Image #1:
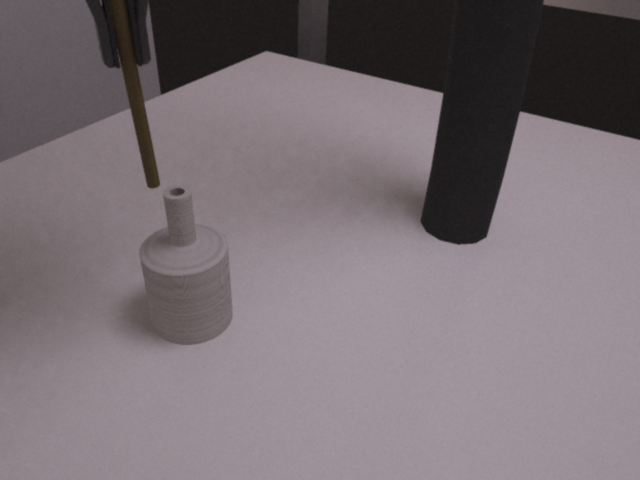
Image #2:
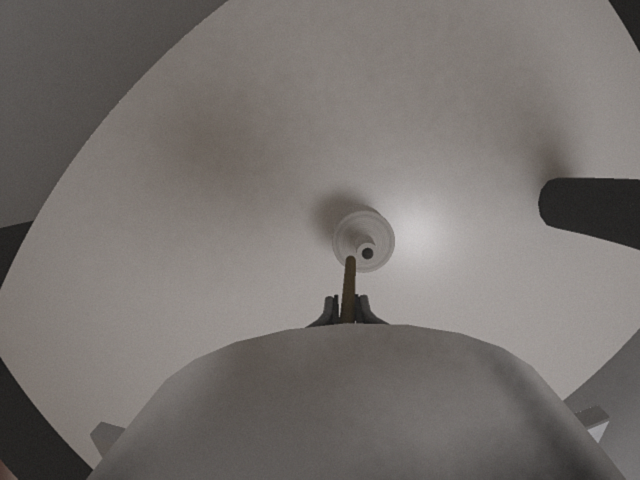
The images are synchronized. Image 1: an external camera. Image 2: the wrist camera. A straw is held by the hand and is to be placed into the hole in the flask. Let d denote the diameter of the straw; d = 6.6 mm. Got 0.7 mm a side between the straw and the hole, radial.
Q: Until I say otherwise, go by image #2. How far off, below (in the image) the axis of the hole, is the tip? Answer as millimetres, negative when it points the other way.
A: +2.7
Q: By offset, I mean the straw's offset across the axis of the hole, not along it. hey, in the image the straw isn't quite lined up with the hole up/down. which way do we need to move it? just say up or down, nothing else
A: up
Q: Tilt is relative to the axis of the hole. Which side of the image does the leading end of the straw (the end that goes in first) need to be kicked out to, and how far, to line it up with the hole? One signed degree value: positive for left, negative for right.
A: 3°
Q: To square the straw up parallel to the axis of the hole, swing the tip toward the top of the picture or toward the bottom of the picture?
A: Down
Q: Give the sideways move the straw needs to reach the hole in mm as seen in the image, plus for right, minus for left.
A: +11.4 mm
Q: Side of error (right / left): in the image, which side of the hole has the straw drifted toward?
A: Left
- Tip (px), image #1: (153, 184)
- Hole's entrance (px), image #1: (177, 191)
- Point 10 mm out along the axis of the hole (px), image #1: (174, 175)
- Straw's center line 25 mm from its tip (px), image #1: (144, 142)
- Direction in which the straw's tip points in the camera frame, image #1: [-0.03, 0.75, 0.66]
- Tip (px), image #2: (350, 260)
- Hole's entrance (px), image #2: (367, 253)
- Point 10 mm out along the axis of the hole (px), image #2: (368, 257)
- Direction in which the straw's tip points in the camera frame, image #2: [0.11, -0.27, 0.96]
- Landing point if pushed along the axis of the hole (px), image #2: (350, 257)
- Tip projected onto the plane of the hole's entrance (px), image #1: (155, 197)
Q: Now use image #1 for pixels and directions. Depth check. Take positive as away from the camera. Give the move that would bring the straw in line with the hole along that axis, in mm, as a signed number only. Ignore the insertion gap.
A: +3.7
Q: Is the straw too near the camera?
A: Yes
